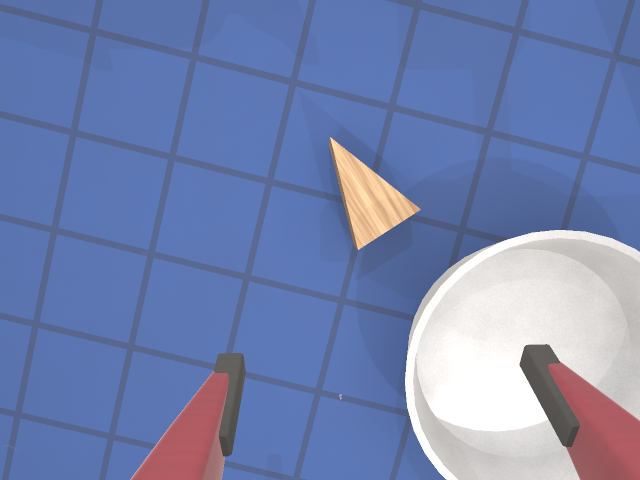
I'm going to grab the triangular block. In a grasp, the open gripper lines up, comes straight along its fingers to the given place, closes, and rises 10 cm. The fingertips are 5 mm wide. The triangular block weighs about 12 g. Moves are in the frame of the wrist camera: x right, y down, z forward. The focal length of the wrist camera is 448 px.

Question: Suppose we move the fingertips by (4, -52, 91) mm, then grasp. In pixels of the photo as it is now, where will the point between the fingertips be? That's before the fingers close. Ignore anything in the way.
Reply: (364, 197)

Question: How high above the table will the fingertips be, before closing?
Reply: 9 mm

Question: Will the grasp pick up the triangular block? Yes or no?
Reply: Yes
